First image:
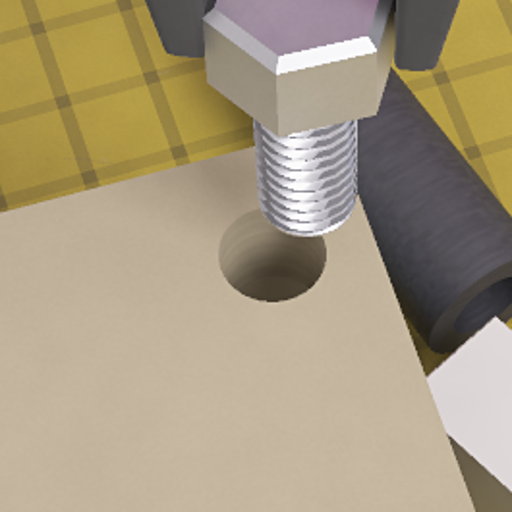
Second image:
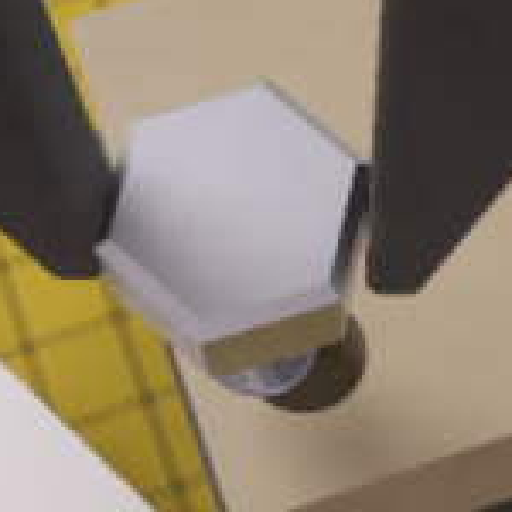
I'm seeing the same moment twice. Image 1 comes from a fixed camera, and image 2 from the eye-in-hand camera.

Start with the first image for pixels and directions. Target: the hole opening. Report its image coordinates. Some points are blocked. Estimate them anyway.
(272, 254)
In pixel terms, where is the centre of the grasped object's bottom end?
(307, 199)
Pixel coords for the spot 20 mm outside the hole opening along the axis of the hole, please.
(270, 189)
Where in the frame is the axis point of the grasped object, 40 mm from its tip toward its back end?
(302, 27)
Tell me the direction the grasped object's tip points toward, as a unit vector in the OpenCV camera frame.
[0.00, 0.48, 0.88]
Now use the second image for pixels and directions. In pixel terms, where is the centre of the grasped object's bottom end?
(257, 339)
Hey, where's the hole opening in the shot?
(304, 353)
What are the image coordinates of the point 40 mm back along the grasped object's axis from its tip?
(237, 230)
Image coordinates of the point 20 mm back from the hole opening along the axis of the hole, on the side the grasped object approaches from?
(297, 293)
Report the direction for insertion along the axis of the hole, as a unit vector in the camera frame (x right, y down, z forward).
[0.04, 0.36, 0.93]
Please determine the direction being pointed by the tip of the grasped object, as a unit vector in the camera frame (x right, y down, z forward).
[0.02, 0.26, 0.97]
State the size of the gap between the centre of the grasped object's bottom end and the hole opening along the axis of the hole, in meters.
0.0124 m
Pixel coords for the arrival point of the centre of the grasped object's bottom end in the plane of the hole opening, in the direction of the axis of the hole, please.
(263, 374)
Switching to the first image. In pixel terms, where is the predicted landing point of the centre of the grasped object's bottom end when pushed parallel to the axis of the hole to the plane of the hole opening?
(307, 238)
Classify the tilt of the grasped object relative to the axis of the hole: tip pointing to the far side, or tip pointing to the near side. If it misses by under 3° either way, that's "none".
near side
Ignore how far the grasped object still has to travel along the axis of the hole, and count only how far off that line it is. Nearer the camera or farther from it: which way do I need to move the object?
Nearer the camera.
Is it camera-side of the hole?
No.
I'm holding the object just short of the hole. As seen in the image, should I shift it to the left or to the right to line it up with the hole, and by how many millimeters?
To the left, 5.7 mm
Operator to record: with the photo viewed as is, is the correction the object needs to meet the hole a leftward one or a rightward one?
Leftward
